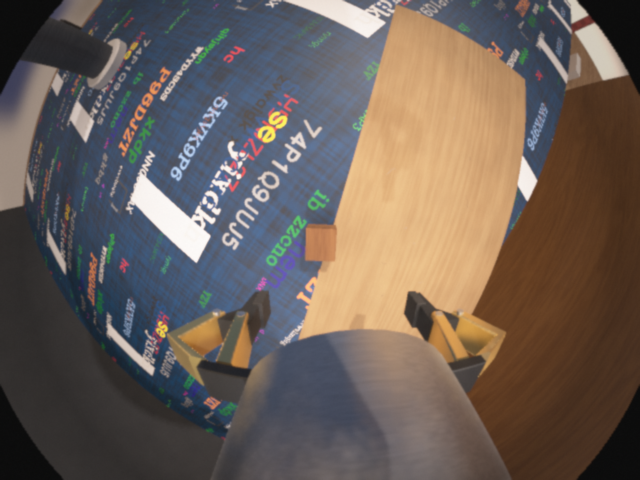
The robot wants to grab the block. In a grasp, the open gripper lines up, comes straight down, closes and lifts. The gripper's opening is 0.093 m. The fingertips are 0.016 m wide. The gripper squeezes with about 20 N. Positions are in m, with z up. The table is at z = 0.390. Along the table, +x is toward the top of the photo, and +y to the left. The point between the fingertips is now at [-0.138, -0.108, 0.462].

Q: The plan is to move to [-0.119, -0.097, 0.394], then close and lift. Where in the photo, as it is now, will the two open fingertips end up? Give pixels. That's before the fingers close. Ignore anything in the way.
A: [274, 249] and [372, 250]

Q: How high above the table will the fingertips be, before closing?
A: 0.004 m

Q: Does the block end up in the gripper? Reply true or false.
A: true

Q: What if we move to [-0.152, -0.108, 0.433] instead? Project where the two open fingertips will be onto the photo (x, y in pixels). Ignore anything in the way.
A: [279, 299] and [391, 300]

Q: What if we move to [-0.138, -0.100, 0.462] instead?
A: [259, 301] and [394, 303]
